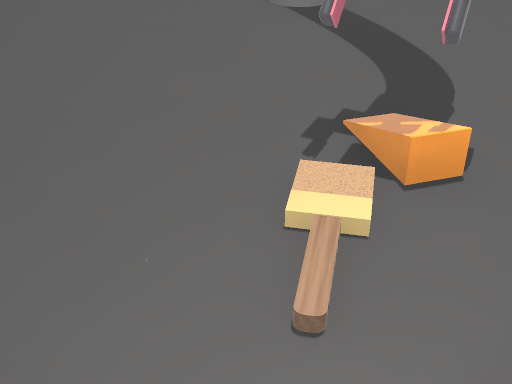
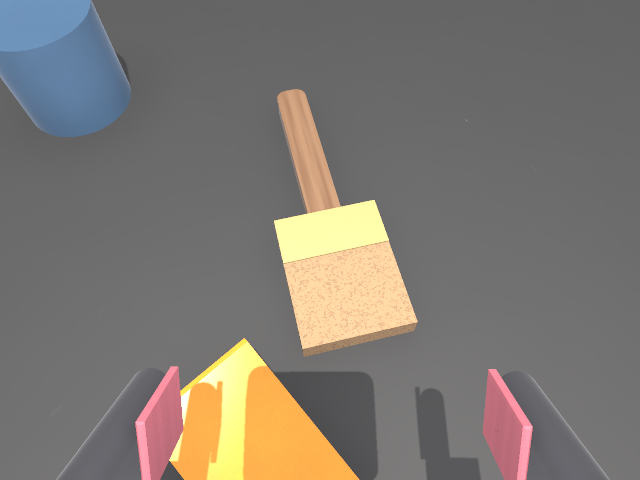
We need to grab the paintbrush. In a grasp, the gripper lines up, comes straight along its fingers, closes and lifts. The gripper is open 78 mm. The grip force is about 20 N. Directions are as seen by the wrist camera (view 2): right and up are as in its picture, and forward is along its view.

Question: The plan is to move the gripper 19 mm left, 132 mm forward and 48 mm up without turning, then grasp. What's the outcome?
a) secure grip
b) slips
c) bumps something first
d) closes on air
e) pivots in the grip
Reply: c

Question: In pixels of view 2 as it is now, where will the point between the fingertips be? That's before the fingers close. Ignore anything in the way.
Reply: [289, 227]

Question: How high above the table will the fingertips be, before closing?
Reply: 11 mm

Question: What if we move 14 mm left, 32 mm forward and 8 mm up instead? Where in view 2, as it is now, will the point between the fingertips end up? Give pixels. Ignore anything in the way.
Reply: [286, 342]

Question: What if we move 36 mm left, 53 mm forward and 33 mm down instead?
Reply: [228, 441]

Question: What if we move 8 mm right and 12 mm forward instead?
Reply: [357, 383]

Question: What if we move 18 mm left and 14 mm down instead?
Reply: [262, 452]
